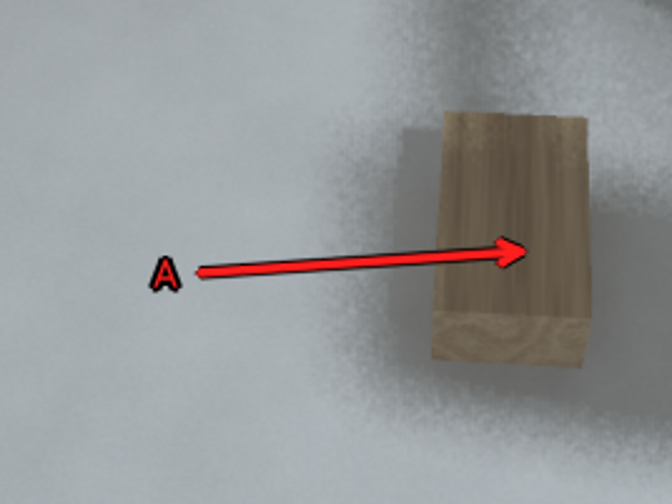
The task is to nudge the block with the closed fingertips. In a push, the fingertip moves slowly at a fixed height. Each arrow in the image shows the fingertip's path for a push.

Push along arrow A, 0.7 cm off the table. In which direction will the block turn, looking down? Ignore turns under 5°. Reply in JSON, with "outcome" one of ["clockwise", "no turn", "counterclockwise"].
{"outcome": "counterclockwise"}
